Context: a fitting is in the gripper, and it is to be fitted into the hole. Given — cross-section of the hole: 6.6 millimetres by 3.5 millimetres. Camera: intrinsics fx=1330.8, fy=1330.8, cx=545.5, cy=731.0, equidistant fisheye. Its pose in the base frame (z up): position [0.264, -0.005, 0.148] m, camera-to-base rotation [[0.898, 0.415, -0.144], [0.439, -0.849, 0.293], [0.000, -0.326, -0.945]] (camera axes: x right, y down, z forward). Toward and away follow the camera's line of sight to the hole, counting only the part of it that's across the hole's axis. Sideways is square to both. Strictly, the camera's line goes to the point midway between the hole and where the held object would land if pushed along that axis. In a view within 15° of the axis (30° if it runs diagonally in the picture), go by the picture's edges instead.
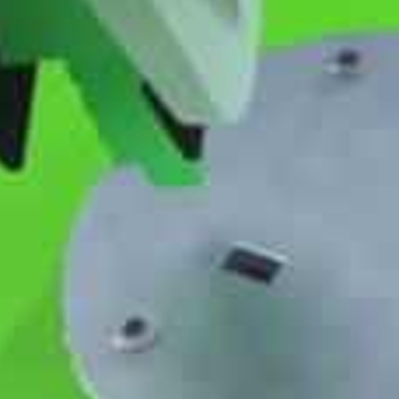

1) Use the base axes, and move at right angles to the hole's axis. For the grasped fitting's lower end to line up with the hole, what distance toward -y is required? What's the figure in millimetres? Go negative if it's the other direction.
2.6
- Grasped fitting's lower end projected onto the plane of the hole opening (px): (194, 222)

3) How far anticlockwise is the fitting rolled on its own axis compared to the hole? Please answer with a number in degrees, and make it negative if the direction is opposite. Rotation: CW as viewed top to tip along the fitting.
20.1

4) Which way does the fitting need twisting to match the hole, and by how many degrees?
Clockwise, 20.1°

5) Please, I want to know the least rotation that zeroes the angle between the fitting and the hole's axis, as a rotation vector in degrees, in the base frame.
[-3, 3, 0]

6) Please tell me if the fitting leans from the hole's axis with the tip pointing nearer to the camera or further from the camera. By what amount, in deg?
Nearer, 0.1°
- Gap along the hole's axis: 7.6 mm
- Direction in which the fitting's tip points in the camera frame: [0.07, 0.30, 0.95]

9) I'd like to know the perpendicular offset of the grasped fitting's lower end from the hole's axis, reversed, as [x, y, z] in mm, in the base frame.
[9.5, -2.6, 0.0]
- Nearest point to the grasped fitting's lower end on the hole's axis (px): (238, 218)

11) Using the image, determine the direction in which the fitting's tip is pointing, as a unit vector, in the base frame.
[0.05, 0.05, -1.00]

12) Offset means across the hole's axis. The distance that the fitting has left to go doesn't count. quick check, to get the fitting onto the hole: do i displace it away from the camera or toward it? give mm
toward the camera, 8.7 mm

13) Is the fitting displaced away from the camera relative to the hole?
Yes
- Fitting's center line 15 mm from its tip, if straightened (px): (148, 81)

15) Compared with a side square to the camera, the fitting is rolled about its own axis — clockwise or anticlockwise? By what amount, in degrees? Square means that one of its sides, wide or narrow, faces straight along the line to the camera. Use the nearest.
Clockwise, 31.5°
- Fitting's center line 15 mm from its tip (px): (138, 85)
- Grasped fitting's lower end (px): (179, 178)
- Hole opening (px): (251, 262)
